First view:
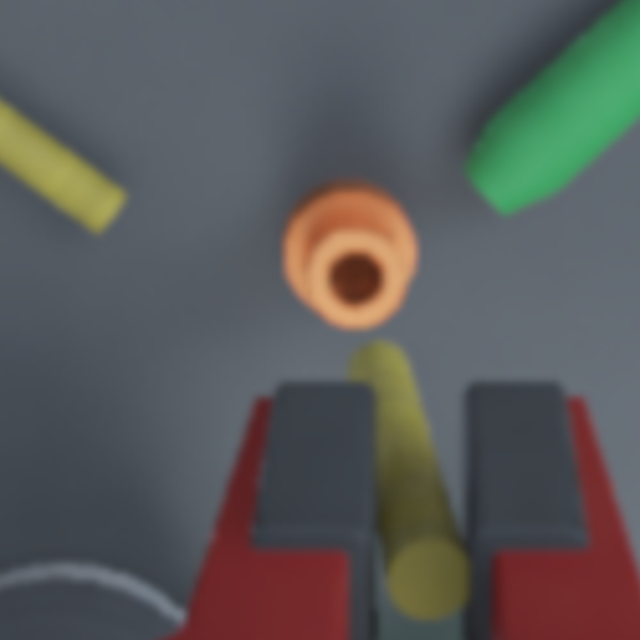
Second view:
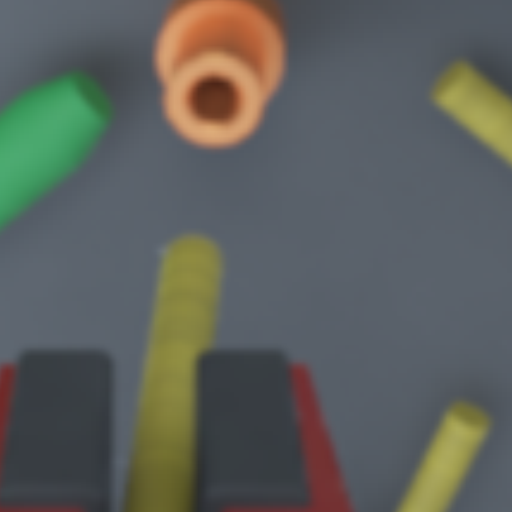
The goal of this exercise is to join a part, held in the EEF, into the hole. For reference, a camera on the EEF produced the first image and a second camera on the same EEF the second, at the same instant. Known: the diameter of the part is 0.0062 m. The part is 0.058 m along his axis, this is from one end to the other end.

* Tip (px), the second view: [193, 262]
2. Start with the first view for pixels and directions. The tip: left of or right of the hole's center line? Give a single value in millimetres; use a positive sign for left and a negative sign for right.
0.2
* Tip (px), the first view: [377, 371]
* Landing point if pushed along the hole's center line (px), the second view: [215, 102]
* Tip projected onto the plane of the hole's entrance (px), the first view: [354, 279]
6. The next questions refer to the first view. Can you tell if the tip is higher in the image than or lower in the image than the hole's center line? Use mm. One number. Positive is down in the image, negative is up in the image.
0.0
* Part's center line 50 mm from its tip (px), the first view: [421, 543]
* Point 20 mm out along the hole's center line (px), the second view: [204, 173]
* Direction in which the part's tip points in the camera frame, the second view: [0.08, -0.52, 0.85]
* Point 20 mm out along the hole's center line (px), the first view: [366, 320]
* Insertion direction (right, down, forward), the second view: [0.08, -0.52, 0.85]
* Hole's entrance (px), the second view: [214, 102]
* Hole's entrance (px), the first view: [356, 279]
